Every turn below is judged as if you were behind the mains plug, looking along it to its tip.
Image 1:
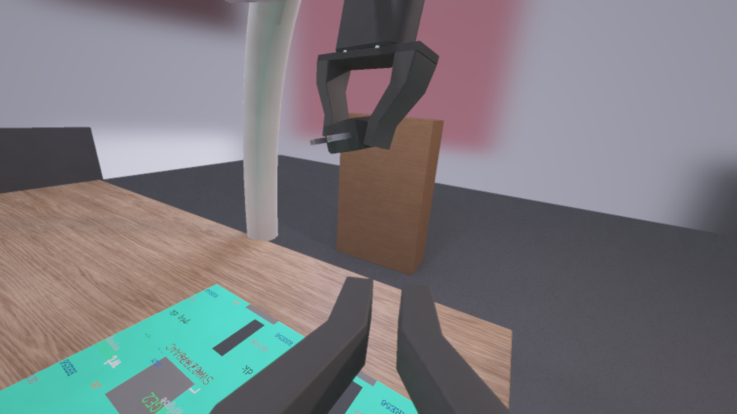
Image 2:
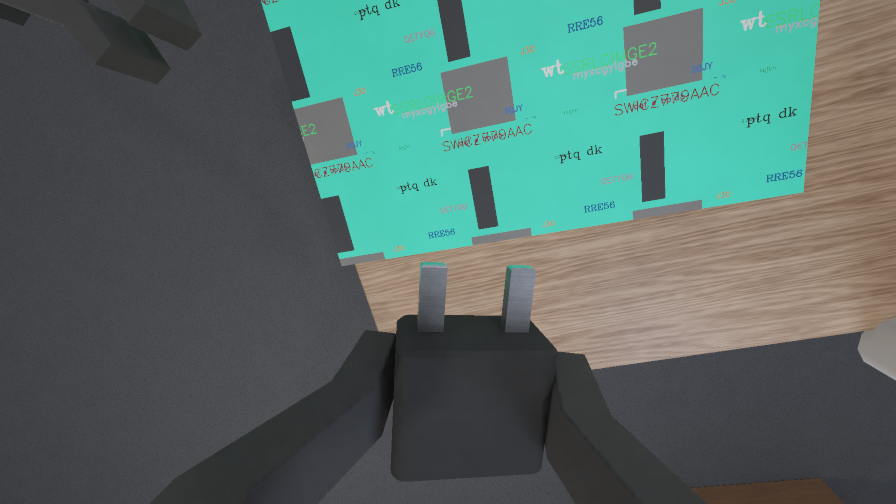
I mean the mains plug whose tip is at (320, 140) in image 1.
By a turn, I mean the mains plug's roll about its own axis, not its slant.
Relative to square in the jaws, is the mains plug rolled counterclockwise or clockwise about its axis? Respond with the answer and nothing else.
clockwise
